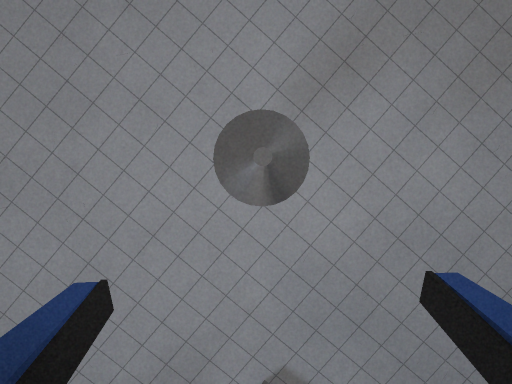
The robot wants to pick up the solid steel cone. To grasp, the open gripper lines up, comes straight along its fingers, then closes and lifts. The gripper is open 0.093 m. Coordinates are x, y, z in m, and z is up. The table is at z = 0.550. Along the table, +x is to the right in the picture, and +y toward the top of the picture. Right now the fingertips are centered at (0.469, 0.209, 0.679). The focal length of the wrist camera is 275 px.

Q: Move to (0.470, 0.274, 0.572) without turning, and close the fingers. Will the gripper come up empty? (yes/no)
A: yes
